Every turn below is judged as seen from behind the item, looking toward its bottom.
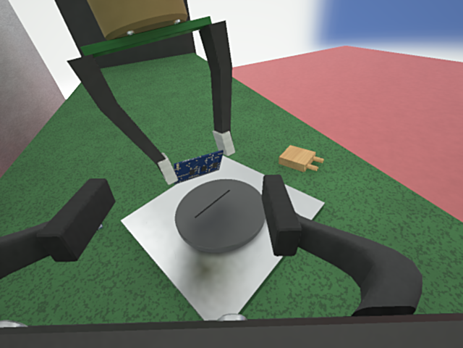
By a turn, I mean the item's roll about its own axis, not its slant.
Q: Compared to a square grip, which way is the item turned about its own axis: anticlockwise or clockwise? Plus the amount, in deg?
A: Clockwise, 3 deg
